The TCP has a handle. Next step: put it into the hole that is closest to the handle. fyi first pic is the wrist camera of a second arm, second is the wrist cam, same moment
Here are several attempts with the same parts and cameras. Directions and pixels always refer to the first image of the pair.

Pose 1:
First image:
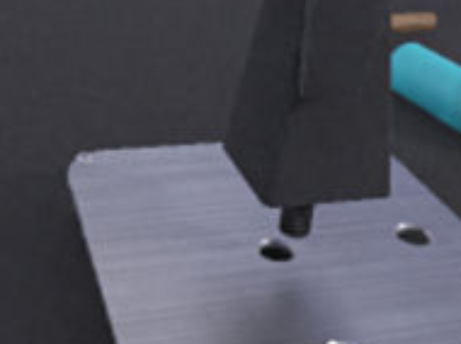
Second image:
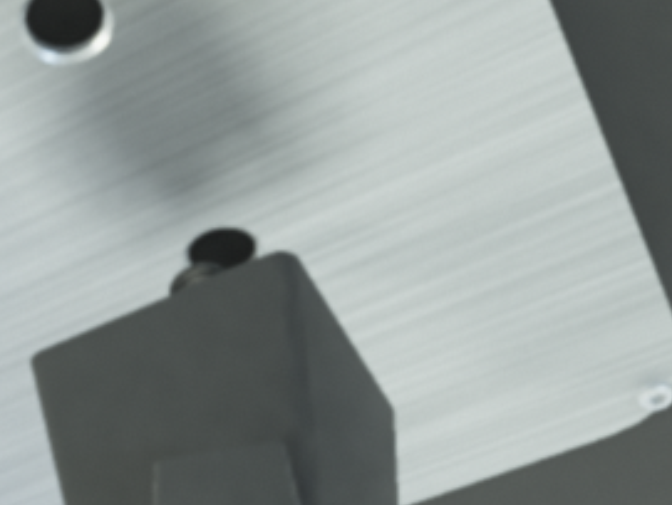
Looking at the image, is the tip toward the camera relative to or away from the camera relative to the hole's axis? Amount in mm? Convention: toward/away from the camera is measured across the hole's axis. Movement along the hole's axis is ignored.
Toward, 3.3 mm

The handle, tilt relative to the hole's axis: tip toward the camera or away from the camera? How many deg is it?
Toward, 1°

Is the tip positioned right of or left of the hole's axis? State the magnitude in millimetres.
Right, 3.5 mm

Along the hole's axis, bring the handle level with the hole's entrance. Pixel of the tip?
(289, 260)

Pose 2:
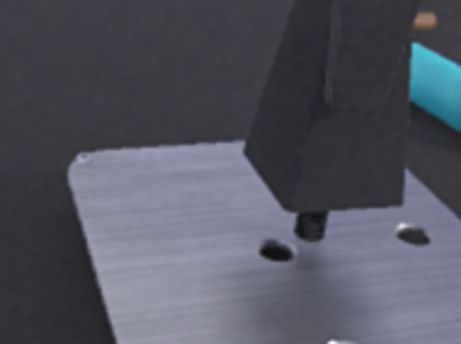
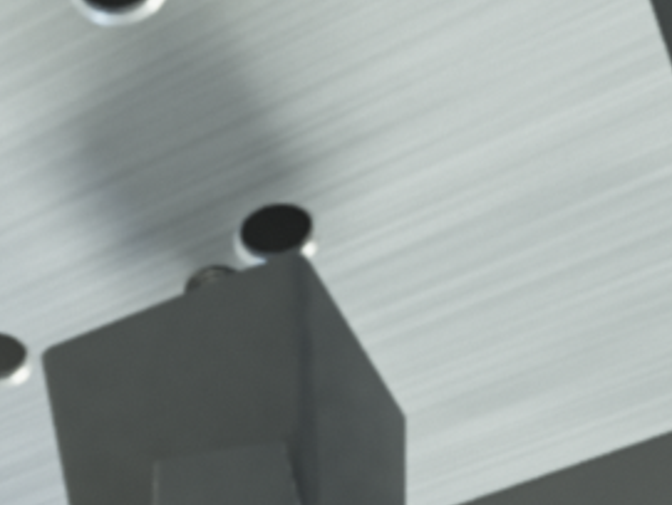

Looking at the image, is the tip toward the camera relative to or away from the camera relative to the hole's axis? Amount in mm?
Away, 4.8 mm

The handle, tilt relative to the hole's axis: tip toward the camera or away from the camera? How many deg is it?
Toward, 1°

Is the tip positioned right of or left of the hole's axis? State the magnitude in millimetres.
Right, 7.2 mm

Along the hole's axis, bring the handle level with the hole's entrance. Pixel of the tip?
(307, 244)

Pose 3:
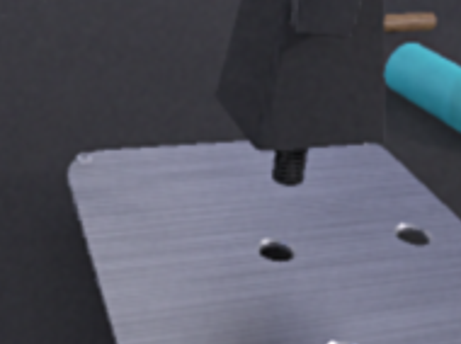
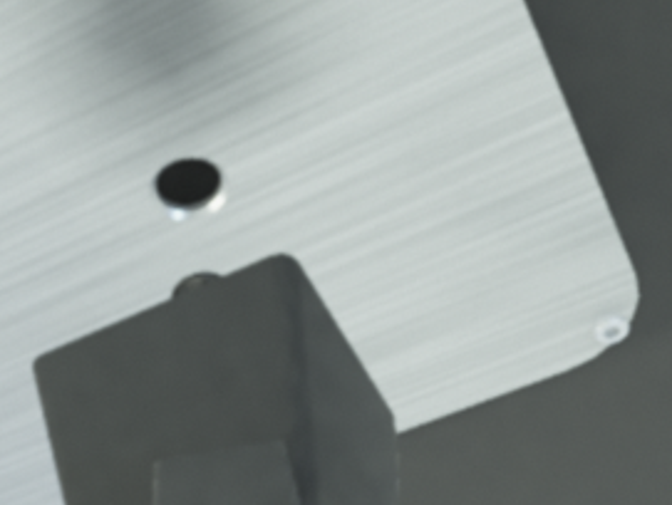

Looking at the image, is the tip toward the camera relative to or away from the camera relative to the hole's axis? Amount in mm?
0.0 mm

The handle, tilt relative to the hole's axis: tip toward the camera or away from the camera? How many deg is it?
0°

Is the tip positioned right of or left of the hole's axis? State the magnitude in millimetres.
Right, 0.2 mm

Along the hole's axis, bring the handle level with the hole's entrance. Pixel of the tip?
(277, 250)

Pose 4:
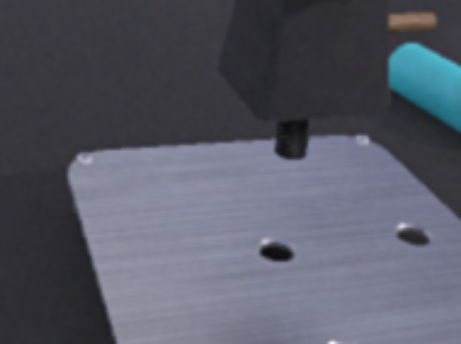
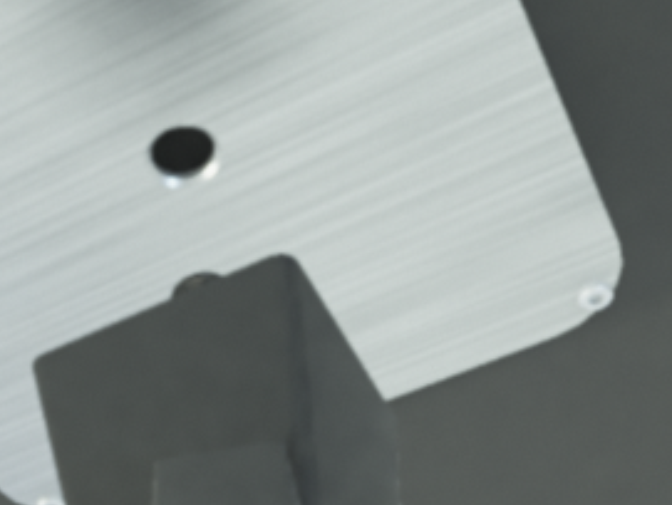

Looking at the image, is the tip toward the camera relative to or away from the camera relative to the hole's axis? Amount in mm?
0.0 mm

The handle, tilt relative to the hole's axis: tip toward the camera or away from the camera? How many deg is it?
0°

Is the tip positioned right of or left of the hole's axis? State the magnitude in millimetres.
0.0 mm

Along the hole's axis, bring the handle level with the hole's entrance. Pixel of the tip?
(276, 250)

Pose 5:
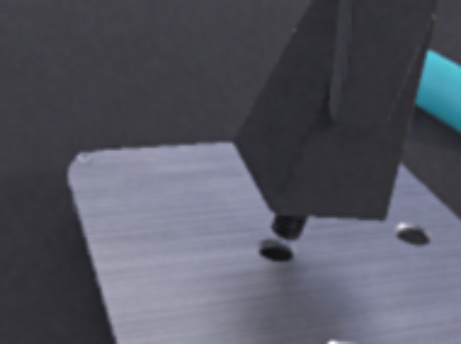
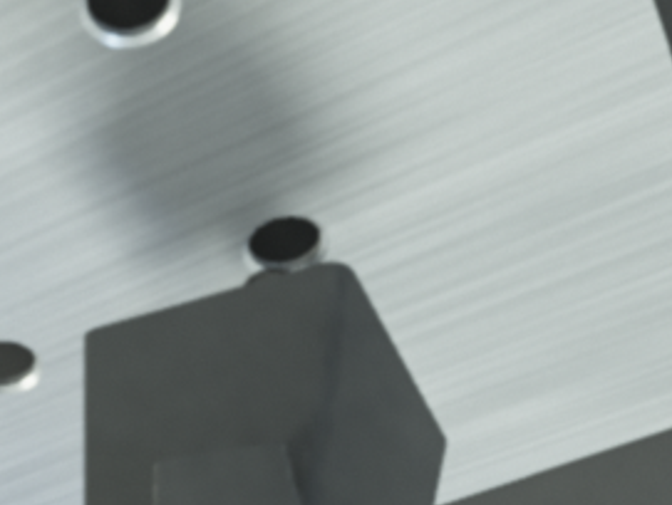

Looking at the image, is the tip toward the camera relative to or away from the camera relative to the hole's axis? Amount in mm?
Away, 3.3 mm

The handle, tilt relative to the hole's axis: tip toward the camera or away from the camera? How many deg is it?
Away, 1°

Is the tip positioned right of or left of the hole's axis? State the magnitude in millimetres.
Right, 1.5 mm

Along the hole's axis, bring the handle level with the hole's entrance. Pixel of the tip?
(283, 243)

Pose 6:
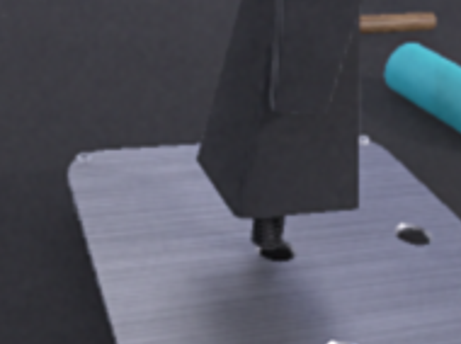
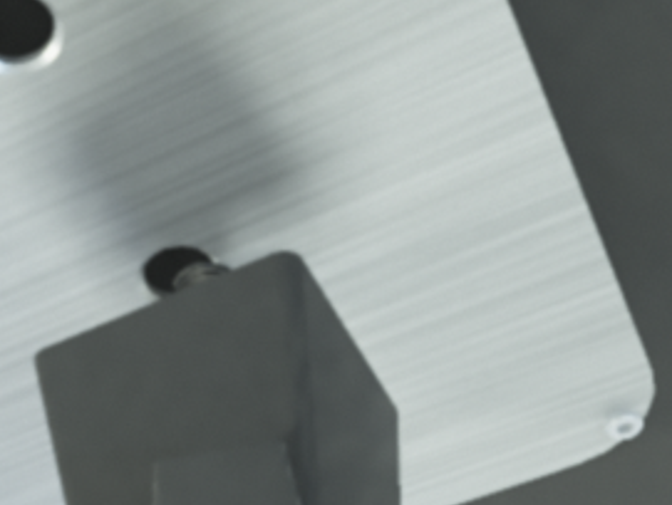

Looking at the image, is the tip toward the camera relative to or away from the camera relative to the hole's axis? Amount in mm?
Toward, 1.2 mm

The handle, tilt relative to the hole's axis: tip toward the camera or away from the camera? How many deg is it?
Toward, 2°

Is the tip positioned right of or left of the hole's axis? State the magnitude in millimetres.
Left, 2.9 mm

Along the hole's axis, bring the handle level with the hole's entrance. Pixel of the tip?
(264, 251)
